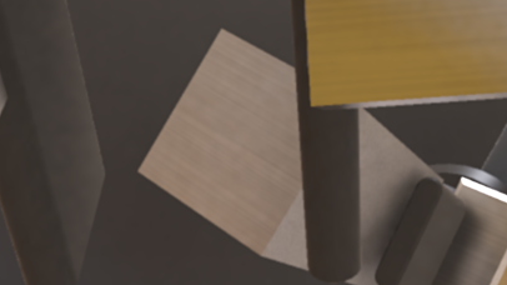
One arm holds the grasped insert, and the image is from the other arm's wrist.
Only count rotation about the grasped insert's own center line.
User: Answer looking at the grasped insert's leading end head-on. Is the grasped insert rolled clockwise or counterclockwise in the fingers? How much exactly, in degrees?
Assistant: clockwise, 7 deg
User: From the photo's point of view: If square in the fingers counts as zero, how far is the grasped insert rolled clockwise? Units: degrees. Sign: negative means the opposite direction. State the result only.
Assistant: 7
